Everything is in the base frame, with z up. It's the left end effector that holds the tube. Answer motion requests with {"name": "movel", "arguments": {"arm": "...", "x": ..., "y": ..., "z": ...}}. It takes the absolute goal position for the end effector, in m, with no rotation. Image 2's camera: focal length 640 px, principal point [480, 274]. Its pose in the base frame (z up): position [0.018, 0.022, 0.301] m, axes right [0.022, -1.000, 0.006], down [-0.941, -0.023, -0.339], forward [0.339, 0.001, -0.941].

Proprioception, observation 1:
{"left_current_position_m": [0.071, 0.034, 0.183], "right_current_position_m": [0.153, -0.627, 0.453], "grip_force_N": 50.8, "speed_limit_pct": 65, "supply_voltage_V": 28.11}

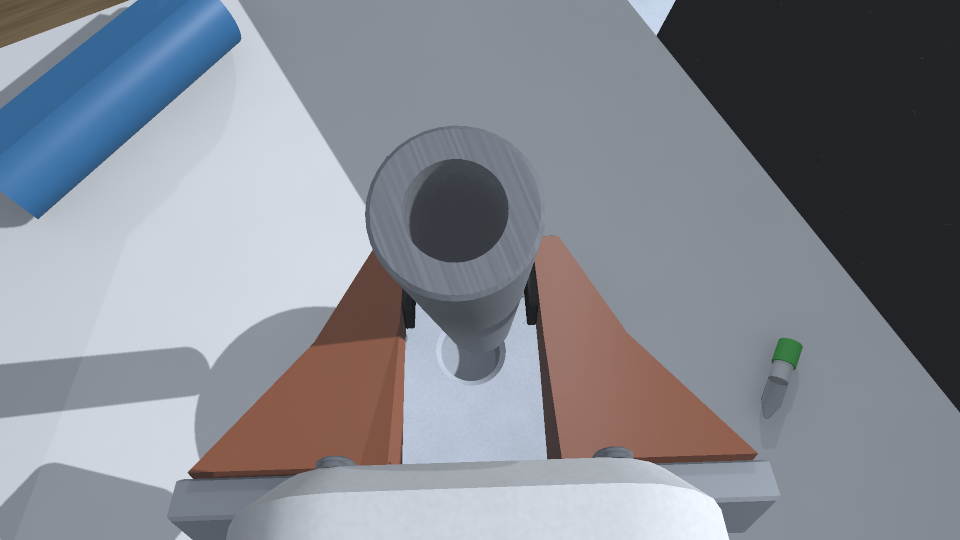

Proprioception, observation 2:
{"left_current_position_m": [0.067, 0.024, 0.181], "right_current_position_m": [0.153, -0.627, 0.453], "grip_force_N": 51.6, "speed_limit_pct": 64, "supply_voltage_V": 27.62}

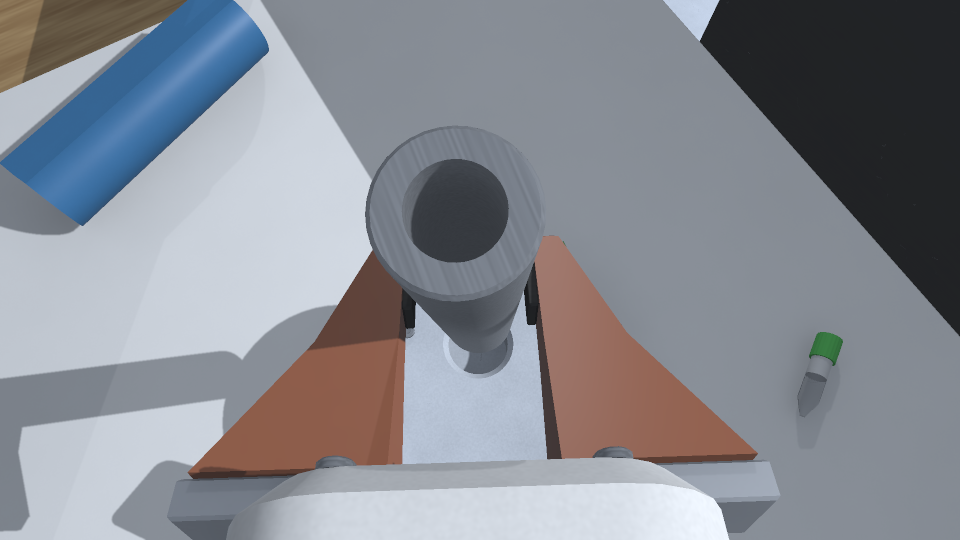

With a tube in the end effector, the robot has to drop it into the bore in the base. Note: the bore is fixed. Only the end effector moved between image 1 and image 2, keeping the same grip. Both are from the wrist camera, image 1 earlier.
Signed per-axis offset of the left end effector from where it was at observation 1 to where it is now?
[-0.004, -0.010, -0.002]
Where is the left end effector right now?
[0.067, 0.024, 0.181]
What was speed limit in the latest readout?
64%
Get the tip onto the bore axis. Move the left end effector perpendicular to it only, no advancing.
{"name": "movel", "arguments": {"arm": "left", "x": 0.067, "y": 0.024, "z": 0.181}}
